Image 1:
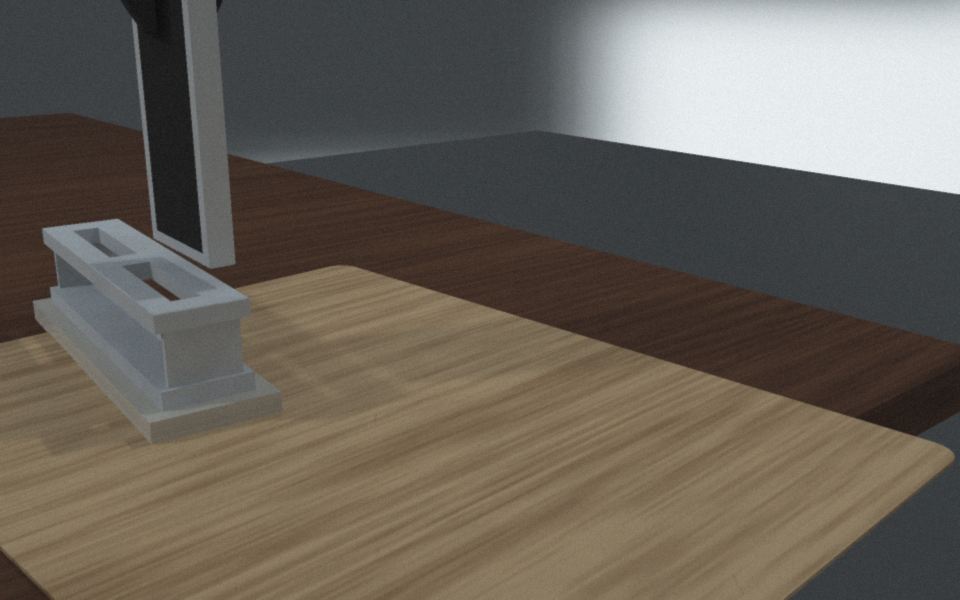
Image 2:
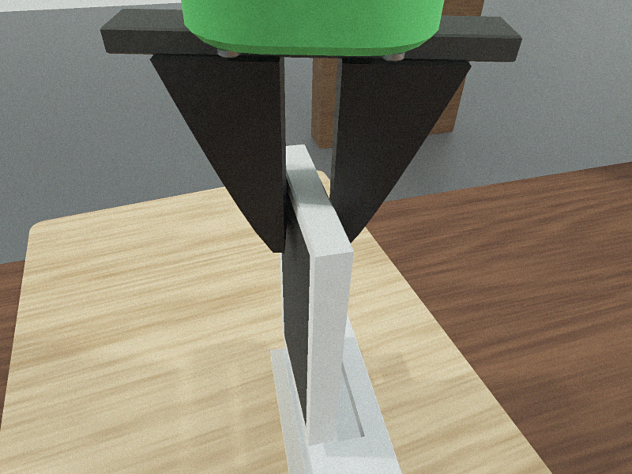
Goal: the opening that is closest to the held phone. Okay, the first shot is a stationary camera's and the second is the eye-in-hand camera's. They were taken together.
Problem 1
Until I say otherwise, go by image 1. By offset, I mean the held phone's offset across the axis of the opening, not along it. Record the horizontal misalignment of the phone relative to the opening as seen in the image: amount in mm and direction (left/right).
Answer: 13.5 mm right

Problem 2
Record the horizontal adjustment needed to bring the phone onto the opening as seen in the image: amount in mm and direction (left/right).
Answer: 13.5 mm left

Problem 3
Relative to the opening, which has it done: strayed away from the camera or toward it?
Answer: away

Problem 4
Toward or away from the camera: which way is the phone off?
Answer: Away from the camera
